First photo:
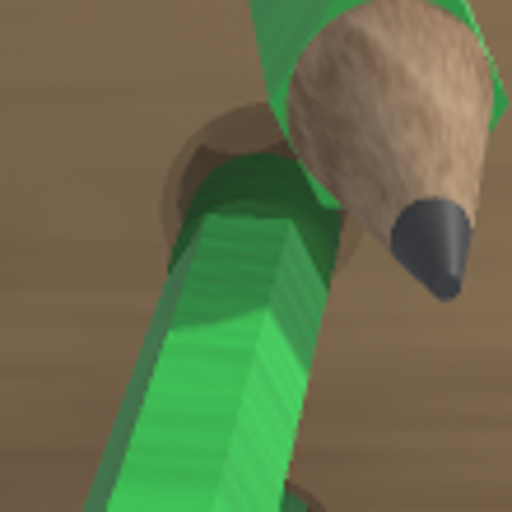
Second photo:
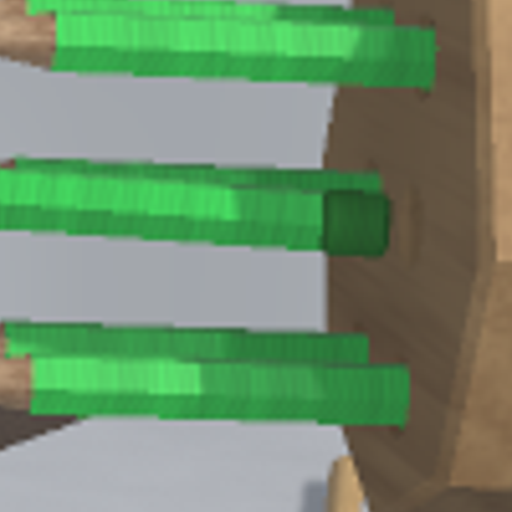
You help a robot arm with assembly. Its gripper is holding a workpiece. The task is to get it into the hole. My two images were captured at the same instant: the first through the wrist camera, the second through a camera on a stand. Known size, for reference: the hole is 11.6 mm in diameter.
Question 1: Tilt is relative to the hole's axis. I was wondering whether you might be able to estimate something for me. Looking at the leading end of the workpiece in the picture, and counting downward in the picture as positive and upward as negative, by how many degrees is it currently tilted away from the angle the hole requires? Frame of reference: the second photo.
+2°
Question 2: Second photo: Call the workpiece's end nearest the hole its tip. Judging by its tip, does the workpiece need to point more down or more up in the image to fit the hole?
up
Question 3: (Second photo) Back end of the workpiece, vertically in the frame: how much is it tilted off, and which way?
2°, up
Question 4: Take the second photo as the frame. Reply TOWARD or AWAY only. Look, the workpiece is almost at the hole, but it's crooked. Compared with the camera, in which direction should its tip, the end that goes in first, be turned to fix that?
AWAY
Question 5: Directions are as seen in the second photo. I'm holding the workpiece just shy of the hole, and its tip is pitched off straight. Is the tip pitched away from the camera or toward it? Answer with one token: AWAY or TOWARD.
TOWARD
